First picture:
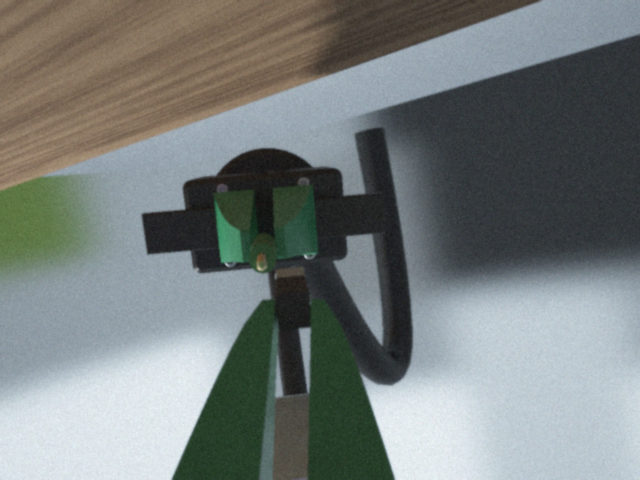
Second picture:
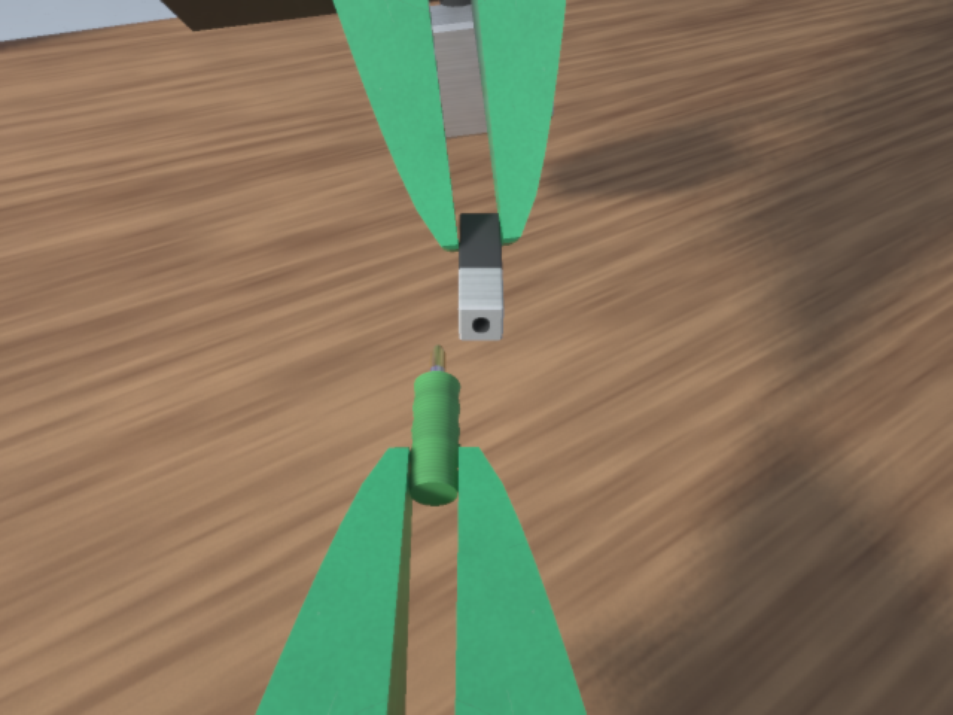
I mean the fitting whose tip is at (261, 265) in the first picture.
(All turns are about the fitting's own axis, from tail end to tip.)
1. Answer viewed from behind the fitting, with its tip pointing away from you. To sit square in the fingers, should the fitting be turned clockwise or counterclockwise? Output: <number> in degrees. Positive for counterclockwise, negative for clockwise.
0
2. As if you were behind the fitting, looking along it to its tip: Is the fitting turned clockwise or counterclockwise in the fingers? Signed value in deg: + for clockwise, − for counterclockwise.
0
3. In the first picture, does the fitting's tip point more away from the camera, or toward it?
toward
